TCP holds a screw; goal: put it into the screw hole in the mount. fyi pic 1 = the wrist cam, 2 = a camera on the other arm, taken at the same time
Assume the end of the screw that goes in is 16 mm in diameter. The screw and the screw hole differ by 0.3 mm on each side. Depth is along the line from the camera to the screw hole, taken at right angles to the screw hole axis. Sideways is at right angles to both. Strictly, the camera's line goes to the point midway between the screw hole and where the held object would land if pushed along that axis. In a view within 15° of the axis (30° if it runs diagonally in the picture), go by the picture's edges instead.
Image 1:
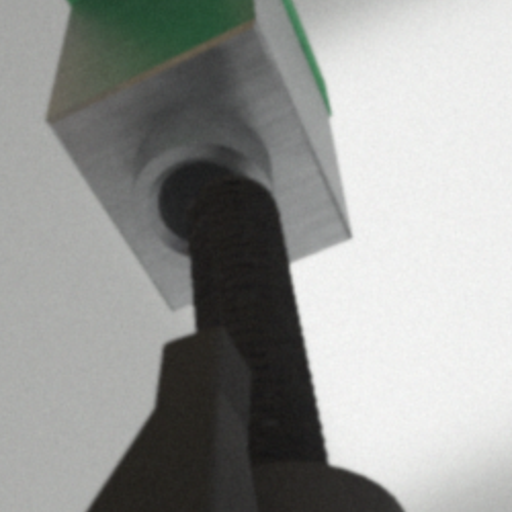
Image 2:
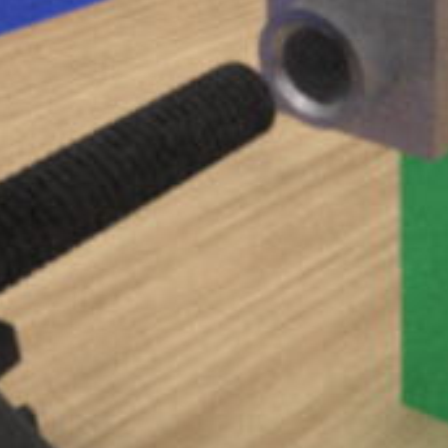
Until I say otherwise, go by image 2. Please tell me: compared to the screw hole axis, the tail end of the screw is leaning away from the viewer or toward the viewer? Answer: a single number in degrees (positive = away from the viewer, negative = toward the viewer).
2
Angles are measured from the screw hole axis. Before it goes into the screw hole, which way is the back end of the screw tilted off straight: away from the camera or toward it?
The back end is tilted 2° away from the camera.
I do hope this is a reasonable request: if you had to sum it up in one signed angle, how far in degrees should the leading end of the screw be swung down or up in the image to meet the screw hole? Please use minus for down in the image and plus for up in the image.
+2°
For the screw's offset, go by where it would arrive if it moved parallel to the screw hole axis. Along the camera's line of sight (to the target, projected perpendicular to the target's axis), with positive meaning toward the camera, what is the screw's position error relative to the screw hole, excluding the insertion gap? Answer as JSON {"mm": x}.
{"mm": -7.3}
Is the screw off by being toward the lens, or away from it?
Away from the lens, 7.3 mm.
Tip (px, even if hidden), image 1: (233, 216)
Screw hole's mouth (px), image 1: (203, 210)
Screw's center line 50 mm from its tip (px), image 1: (260, 417)
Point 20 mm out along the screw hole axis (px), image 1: (204, 276)
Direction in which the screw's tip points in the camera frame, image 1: [-0.11, -0.73, 0.68]
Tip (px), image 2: (247, 97)
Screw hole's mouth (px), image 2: (310, 70)
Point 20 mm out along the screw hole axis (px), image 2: (245, 111)
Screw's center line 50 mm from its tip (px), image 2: (38, 214)
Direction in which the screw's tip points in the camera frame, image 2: [0.53, -0.41, 0.75]
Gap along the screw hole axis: 11.1 mm
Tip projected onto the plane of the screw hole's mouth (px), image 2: (282, 75)
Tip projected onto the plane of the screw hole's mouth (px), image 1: (231, 181)
